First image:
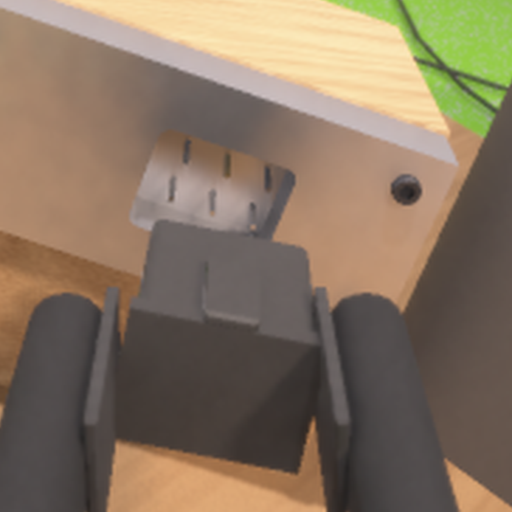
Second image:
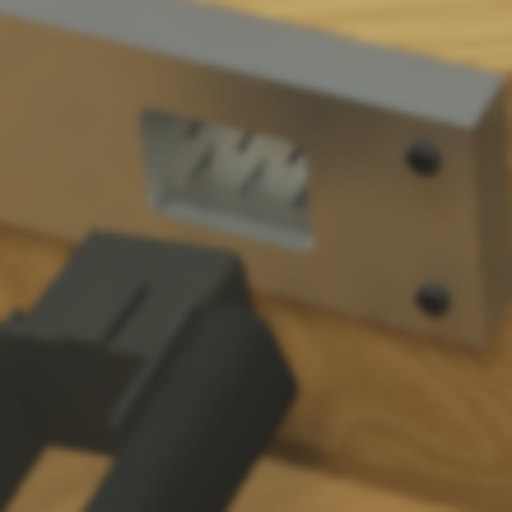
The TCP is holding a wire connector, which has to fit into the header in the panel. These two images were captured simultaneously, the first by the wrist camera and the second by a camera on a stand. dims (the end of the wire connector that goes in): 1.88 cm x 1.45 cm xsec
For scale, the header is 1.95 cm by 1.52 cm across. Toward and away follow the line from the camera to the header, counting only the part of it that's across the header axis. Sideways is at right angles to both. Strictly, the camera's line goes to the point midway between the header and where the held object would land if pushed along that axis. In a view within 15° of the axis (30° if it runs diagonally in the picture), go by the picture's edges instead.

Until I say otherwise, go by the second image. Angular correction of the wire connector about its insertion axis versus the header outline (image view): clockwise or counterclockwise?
clockwise
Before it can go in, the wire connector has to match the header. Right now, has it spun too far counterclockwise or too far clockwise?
counterclockwise
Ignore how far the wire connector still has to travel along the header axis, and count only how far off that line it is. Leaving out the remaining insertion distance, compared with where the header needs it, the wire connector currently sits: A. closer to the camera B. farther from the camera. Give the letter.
B
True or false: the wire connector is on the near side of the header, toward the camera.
False
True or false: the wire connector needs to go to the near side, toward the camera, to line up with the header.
True
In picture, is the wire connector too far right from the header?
Yes
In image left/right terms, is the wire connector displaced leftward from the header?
No
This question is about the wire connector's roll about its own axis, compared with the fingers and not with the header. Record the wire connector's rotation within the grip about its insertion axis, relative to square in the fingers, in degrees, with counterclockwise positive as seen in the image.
-11°
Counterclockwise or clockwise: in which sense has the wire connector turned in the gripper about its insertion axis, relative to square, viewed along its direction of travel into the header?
Clockwise
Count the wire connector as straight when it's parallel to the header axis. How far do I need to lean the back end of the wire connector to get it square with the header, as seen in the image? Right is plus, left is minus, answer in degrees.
2°
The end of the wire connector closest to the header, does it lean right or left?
It leans right.
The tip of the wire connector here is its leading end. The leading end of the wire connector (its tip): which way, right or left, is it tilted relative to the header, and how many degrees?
Right, 2°
